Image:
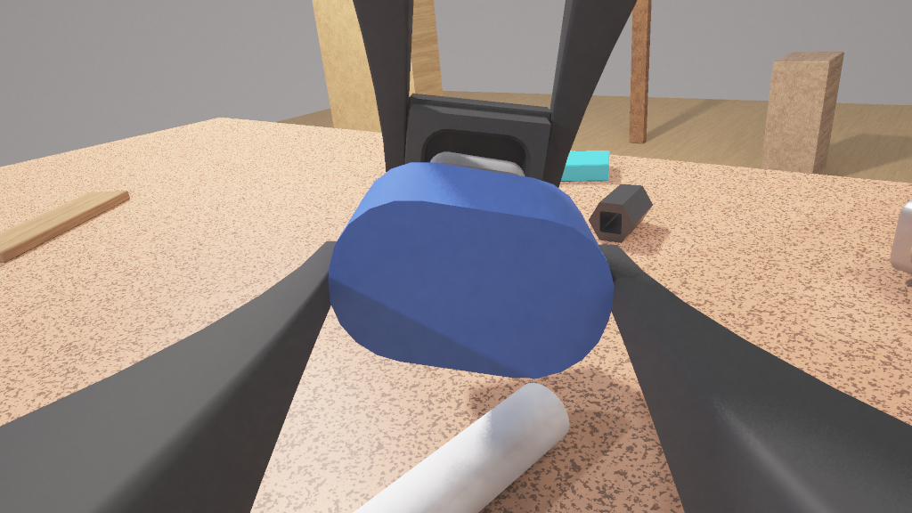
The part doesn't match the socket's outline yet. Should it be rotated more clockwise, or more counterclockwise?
It should be rotated more counterclockwise.
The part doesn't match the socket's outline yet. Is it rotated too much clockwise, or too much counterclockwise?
It's rotated too much clockwise.
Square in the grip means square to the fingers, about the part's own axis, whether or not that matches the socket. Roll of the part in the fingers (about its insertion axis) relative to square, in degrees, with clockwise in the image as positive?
8°
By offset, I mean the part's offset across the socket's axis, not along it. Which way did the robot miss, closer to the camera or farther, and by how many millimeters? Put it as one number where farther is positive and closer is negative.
+3.0 mm
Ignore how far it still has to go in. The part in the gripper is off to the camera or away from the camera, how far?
Away from the camera, 3.0 mm.
